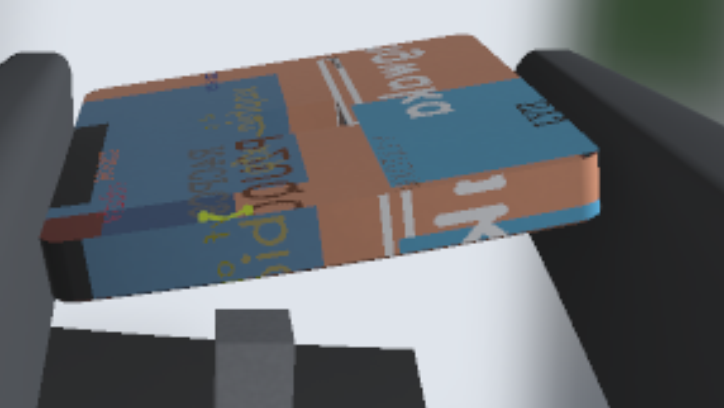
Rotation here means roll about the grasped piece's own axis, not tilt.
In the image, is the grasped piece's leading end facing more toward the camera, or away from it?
Away

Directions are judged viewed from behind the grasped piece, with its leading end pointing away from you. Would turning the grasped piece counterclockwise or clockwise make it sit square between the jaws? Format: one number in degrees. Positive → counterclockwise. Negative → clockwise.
0.0
